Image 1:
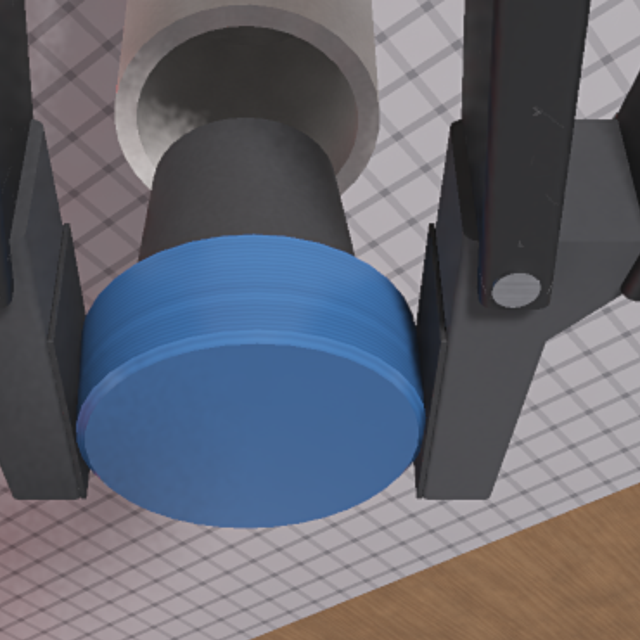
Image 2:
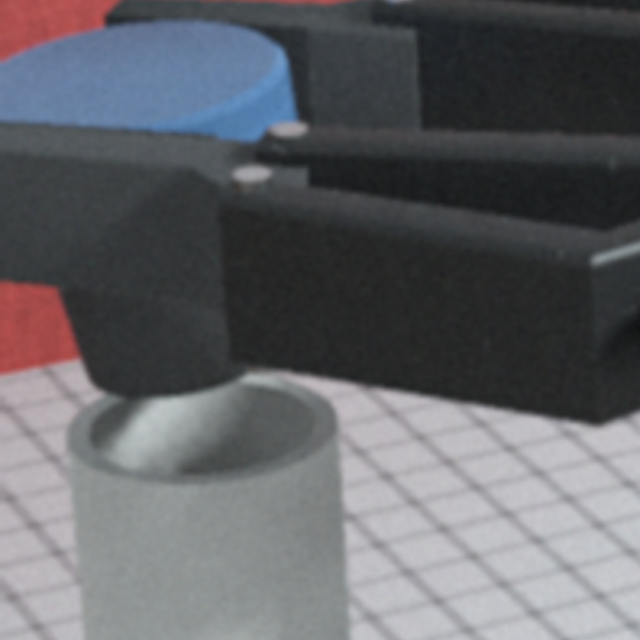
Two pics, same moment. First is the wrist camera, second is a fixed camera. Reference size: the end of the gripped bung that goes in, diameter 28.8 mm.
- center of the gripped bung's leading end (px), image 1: (244, 188)
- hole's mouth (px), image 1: (247, 125)
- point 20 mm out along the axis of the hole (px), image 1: (245, 227)
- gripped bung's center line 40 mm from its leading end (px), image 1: (252, 443)
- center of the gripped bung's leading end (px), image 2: (178, 359)
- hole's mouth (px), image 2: (203, 426)
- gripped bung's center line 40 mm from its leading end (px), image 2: (126, 77)
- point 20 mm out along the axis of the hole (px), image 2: (192, 288)
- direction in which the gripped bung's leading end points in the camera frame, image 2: [0.05, 0.89, 0.45]
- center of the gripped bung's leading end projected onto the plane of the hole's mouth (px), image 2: (183, 424)
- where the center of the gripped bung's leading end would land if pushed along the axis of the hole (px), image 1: (245, 141)
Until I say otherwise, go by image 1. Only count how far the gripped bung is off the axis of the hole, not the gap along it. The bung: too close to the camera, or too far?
Too far
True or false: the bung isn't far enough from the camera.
False
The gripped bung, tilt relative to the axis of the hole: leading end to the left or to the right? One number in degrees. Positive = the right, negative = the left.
-2
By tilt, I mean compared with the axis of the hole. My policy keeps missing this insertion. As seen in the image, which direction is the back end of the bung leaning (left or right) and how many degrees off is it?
Right, 2 degrees
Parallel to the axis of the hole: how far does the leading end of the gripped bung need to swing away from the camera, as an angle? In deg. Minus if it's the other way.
+5
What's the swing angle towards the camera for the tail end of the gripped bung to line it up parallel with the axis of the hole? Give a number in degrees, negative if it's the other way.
+5
